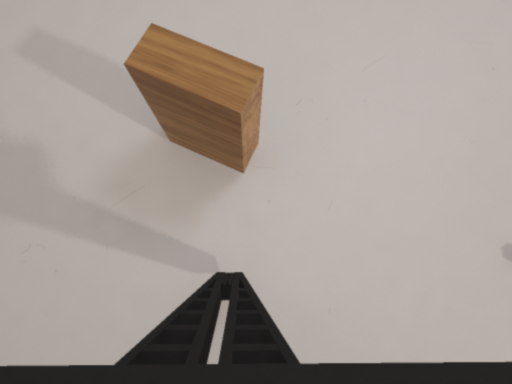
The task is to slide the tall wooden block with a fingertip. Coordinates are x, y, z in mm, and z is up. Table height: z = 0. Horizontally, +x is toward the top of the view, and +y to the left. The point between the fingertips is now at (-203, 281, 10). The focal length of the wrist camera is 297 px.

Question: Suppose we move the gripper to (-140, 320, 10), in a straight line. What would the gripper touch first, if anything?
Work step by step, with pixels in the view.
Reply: Path of the gripper's tip: (229, 279) to (164, 165)
Height above the table: 10 mm to 10 mm
Nothing is in the way.
Answer: Nothing

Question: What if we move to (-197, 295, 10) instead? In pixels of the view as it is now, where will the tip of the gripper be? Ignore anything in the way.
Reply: (204, 268)

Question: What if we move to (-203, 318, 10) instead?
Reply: (158, 279)

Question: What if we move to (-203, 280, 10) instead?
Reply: (231, 279)

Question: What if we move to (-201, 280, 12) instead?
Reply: (231, 276)
